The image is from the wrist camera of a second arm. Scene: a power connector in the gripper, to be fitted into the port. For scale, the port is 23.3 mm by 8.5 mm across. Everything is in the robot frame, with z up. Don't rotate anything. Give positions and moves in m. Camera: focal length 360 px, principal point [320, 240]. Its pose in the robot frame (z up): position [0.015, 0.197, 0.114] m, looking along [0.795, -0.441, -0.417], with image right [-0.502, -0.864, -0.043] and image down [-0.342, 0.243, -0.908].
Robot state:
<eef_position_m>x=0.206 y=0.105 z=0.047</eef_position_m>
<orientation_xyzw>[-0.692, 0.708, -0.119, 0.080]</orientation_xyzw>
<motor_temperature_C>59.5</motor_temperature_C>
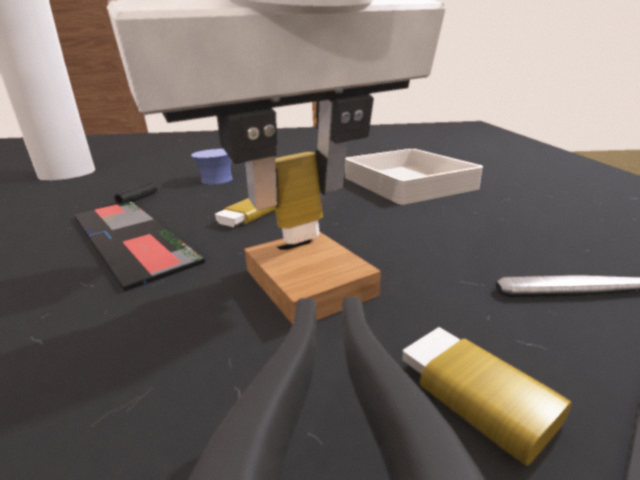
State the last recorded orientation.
[-0.692, 0.708, -0.119, 0.080]
